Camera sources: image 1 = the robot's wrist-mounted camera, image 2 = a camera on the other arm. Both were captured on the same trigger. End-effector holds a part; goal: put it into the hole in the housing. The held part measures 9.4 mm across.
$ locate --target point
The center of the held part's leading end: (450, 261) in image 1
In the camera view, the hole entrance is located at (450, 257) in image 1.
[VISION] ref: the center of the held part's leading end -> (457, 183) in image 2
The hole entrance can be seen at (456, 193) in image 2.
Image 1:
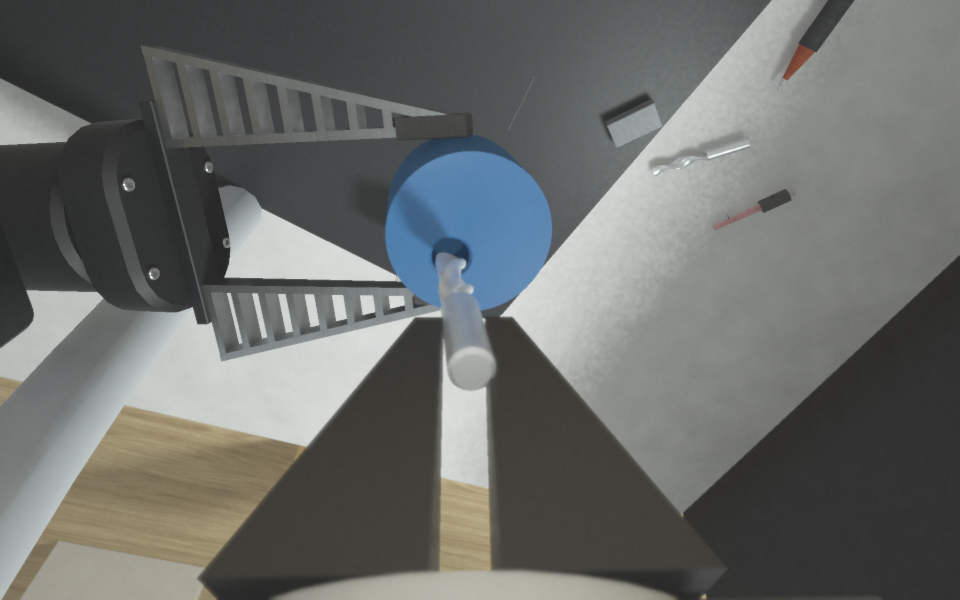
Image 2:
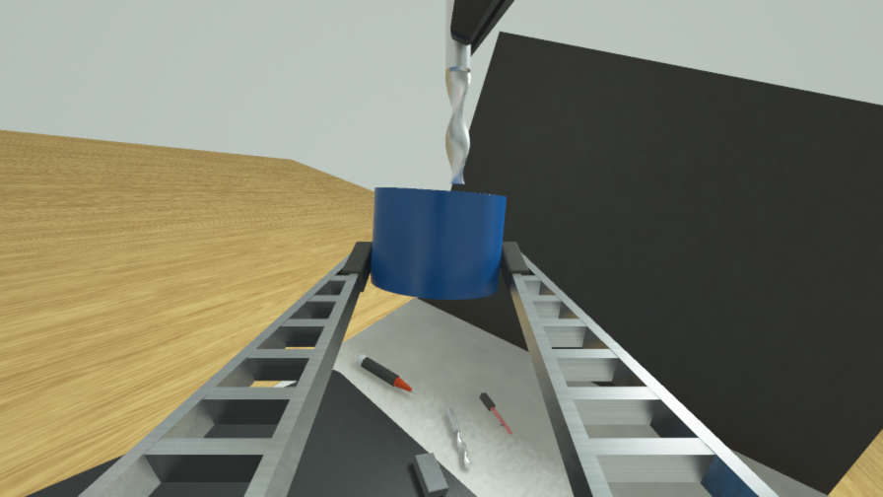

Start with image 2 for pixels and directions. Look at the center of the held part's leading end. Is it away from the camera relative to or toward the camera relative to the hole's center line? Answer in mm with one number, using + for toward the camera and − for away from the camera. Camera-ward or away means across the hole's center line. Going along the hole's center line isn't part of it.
0

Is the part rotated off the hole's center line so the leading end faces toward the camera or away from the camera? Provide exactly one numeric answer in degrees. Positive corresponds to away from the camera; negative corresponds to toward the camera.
0.9

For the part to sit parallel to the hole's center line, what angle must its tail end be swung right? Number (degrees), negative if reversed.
4.1

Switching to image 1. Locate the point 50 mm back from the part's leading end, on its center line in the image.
(462, 323)

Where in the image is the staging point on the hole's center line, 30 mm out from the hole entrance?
(459, 295)

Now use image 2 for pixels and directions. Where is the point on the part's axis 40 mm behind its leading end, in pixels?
(457, 74)

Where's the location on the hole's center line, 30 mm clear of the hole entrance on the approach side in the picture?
(462, 113)

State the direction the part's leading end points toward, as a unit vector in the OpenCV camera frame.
[0.00, 0.99, 0.14]

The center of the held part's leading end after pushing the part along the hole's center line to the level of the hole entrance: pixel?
(456, 193)

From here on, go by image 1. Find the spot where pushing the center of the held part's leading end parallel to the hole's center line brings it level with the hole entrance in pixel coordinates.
(449, 256)
